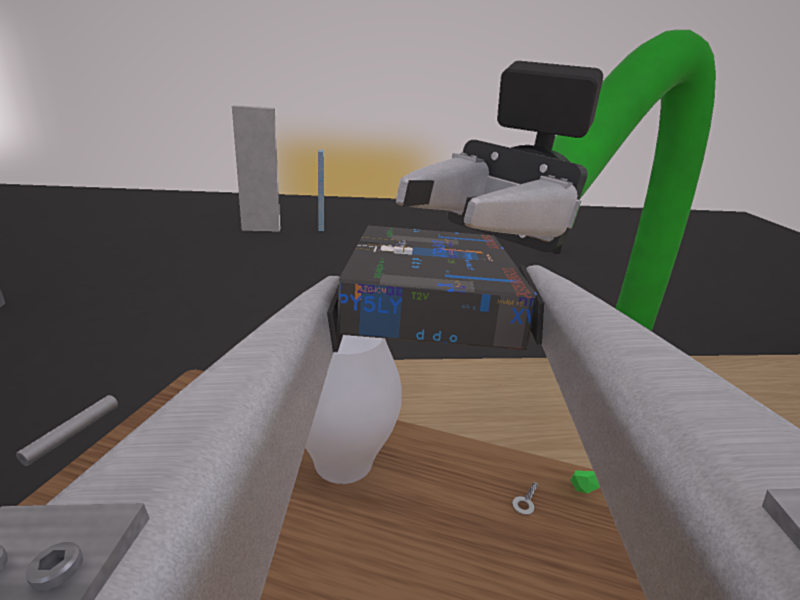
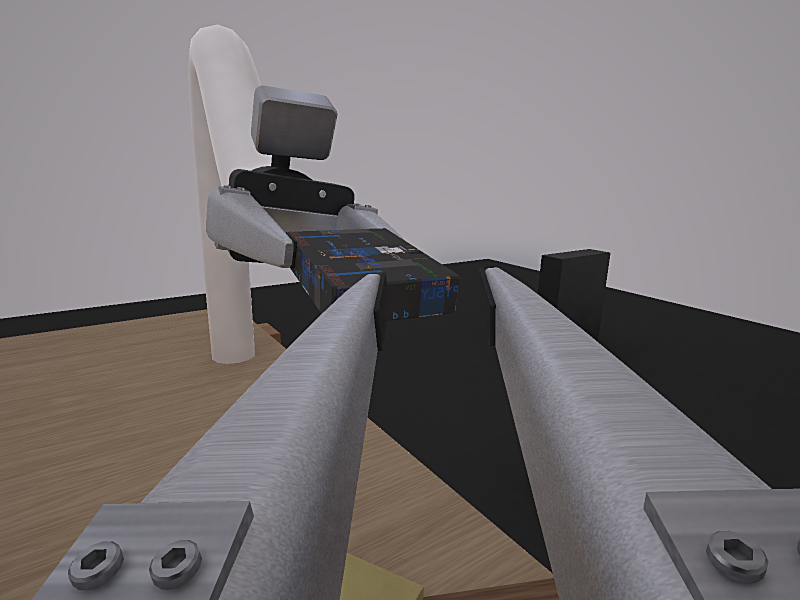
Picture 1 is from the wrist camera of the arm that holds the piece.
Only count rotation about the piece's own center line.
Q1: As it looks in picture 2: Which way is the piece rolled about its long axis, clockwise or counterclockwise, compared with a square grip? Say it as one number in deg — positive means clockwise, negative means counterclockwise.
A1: -8.1

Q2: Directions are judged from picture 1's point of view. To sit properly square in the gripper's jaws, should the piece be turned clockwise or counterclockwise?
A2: counterclockwise

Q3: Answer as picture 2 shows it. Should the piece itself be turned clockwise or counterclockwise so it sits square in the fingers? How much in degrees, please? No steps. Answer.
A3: clockwise, 8.1°

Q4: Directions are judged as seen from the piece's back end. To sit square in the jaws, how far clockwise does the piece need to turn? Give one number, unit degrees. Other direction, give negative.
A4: -8.1
